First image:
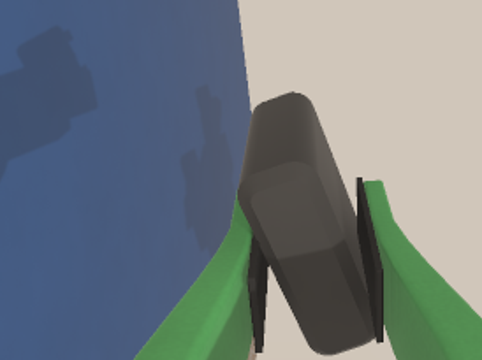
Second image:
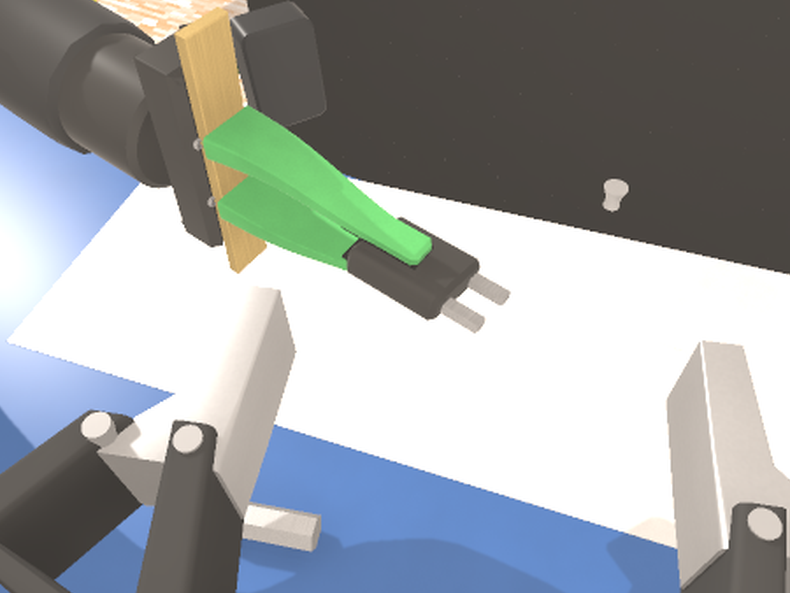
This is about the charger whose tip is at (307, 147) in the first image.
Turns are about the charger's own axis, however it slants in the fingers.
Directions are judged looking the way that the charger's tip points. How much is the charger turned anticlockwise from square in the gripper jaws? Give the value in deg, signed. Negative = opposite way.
+18
